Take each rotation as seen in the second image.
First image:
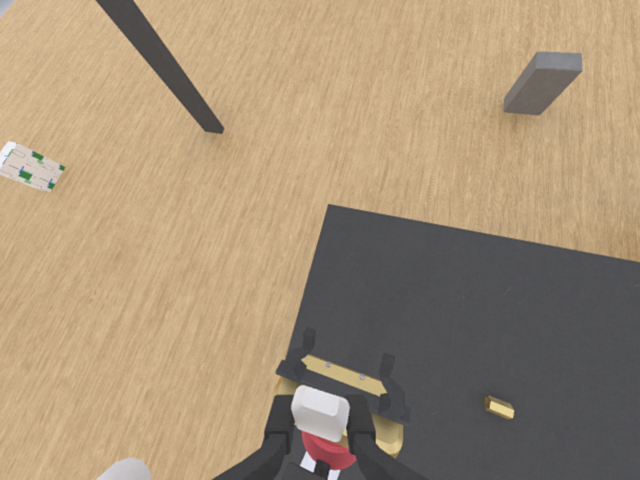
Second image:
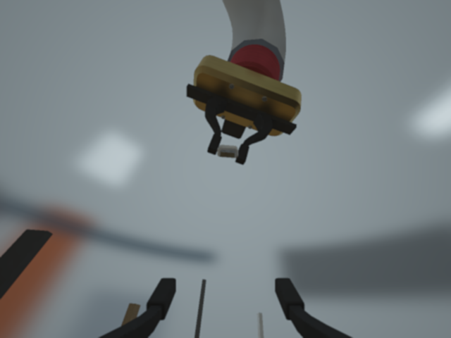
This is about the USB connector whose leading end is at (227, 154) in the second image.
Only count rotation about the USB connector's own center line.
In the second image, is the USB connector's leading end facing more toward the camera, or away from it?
Toward
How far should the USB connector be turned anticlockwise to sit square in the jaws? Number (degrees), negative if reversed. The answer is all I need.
-16
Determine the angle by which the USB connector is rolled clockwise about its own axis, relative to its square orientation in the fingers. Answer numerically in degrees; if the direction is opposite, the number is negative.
-16
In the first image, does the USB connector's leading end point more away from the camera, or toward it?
Away
